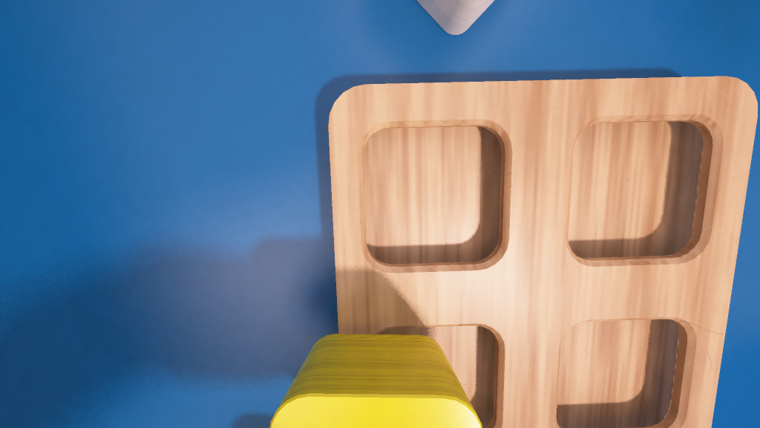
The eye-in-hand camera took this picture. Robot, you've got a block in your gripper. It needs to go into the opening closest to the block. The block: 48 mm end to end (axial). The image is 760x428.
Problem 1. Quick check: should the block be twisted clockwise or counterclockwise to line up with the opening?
counterclockwise
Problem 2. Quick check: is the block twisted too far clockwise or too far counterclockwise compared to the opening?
clockwise
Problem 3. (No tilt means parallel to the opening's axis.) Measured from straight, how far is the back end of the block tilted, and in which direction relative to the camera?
12°, toward the camera
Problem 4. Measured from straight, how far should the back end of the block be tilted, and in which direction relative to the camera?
12°, away from the camera
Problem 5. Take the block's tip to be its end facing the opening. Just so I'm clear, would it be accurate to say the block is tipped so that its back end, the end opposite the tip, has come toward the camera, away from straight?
Yes
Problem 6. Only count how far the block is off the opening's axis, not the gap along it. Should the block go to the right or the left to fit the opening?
It should go to the right.
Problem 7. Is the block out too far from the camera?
No
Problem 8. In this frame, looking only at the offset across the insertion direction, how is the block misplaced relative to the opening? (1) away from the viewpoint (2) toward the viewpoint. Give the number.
2
